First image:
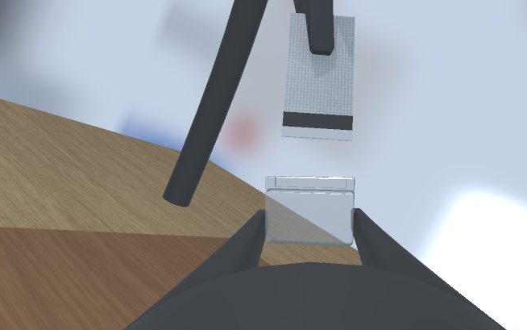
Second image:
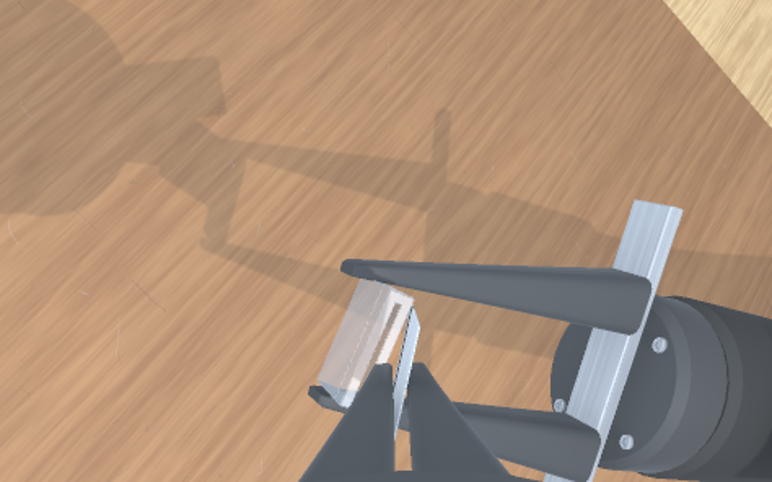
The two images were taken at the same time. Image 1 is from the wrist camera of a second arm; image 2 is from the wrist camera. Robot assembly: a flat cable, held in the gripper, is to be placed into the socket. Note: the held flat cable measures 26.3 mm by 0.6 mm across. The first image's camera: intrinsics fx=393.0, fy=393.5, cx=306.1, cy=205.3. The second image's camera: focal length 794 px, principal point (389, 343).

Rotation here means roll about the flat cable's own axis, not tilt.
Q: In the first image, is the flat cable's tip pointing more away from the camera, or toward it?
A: toward
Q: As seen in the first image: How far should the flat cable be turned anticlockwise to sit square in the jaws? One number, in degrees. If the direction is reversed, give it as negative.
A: -15
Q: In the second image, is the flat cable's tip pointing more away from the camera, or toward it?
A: away
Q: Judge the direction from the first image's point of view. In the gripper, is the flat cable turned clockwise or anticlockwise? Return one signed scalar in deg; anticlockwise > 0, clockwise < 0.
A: +15
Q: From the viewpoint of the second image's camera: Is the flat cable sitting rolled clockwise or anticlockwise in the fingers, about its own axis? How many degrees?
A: clockwise, 15 deg
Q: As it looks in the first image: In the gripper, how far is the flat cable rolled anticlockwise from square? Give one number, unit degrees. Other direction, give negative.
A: +15
